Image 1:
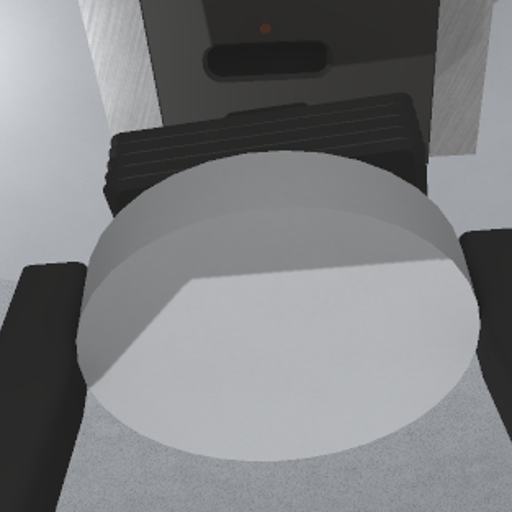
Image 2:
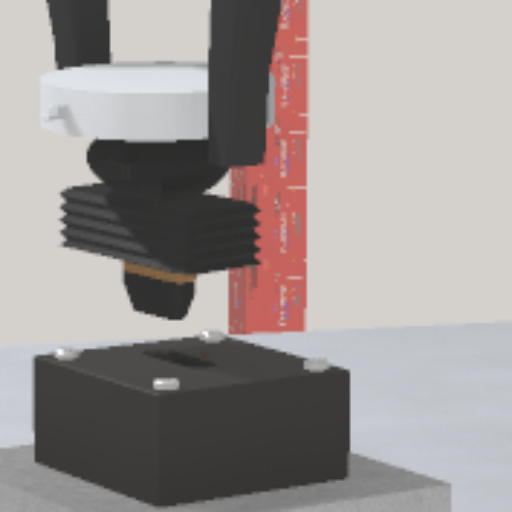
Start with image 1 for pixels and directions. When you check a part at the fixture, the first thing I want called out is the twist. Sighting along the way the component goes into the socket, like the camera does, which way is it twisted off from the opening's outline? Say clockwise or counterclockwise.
counterclockwise

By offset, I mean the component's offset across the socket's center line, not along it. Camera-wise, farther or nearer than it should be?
Farther

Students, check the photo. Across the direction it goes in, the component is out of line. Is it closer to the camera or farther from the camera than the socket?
Farther

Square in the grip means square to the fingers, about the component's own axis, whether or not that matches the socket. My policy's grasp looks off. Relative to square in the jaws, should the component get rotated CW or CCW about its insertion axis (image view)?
CW

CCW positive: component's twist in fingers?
+5.5°

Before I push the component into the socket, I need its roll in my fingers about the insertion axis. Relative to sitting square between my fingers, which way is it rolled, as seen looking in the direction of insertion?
Counterclockwise

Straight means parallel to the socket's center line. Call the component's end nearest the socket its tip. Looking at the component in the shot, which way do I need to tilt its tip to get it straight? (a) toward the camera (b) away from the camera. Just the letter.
b

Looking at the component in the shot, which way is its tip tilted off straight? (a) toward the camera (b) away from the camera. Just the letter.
a

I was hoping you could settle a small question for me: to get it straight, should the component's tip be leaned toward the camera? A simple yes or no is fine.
No
